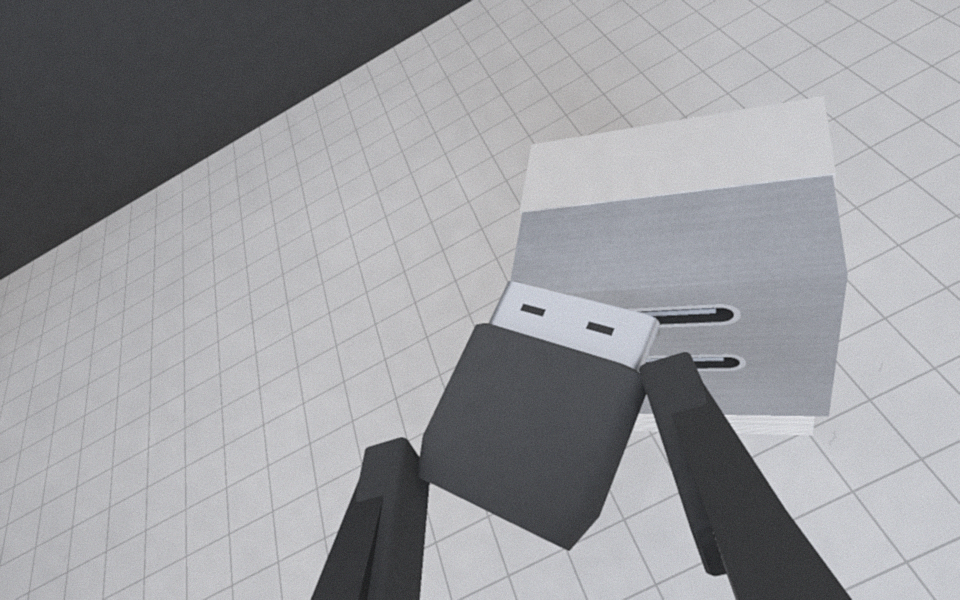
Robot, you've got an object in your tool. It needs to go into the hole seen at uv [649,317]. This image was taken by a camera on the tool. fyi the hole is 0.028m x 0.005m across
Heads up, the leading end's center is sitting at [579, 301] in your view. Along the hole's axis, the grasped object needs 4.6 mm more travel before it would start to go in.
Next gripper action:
Swing the object's tail end 17° to the right and 10° toward the viewer, pivoting on its leading end. Shift the object 12.0 mm to the right and 11.3 mm away from the viewer. Then push it straight in.
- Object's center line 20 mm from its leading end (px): [531, 413]
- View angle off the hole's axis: 59°
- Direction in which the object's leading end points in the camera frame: [0.42, -0.87, 0.27]
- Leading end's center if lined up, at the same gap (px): [649, 340]
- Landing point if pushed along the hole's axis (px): [581, 278]
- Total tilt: 20°
